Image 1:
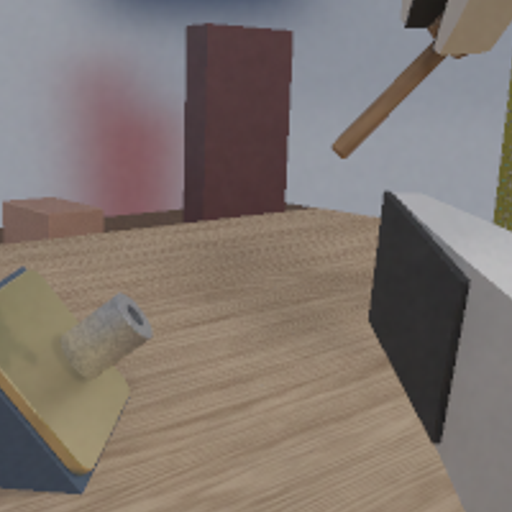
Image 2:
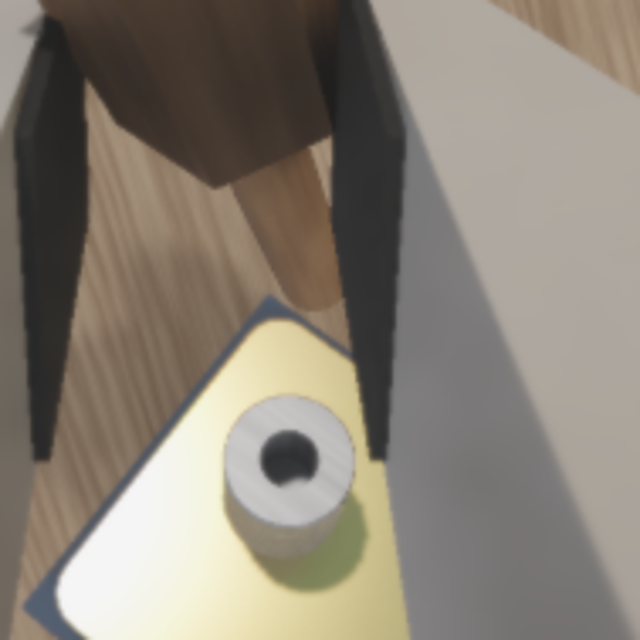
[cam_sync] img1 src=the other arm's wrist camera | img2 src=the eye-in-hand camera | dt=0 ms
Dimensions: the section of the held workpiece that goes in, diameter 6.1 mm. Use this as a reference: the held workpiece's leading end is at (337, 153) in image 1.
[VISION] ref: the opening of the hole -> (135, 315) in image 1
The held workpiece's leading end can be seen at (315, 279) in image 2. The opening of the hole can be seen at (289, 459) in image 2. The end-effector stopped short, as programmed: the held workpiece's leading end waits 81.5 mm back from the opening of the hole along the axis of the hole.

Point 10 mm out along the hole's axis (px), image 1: (159, 298)
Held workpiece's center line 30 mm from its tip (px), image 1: (411, 78)
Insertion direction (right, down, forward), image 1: [-0.78, 0.57, 0.25]
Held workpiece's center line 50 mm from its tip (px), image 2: (212, 25)
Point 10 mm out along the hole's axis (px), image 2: (293, 442)
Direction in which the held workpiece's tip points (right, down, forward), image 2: [0.18, 0.36, 0.92]
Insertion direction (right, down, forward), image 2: [0.00, 0.42, 0.91]
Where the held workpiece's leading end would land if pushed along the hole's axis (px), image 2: (276, 481)
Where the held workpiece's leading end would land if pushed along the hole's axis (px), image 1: (128, 307)
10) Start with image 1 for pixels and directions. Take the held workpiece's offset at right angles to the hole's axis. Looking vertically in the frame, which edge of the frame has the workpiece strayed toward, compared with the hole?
The top edge
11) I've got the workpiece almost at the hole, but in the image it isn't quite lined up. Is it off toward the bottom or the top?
top
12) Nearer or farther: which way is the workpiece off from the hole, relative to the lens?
Nearer
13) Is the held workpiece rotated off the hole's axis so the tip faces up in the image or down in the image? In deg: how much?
Down, 9.4°
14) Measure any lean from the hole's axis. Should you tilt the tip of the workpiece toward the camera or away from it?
away
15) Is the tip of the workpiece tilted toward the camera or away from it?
toward
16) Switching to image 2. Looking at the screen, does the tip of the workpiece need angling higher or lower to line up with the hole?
Lower
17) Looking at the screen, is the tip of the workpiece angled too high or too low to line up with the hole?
Too high
